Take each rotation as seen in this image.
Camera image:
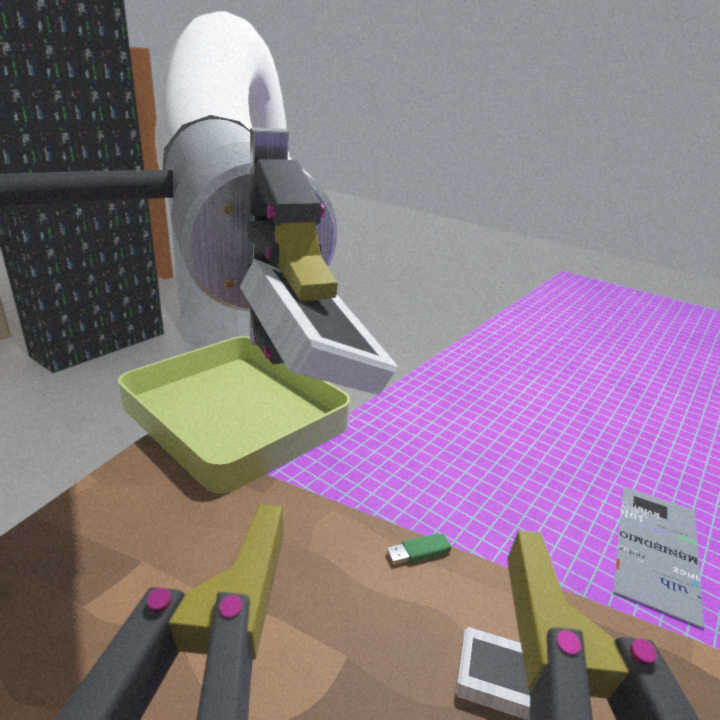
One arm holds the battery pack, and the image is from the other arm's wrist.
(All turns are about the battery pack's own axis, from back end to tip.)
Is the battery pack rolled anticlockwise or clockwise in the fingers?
clockwise

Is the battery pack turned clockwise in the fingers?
yes
